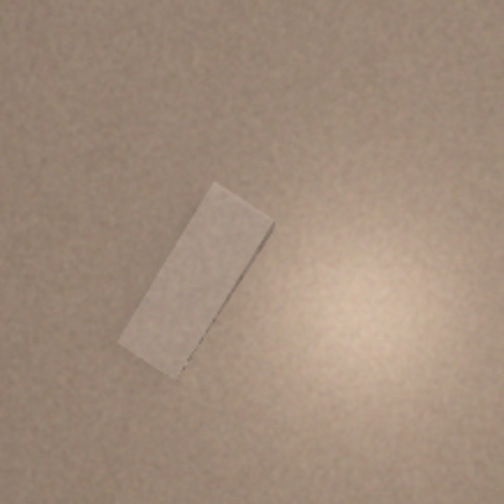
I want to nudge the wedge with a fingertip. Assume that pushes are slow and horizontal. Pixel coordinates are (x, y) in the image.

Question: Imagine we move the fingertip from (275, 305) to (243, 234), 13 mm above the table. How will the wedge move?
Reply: It slides, and turns counterclockwise by about 25° (seen from above).
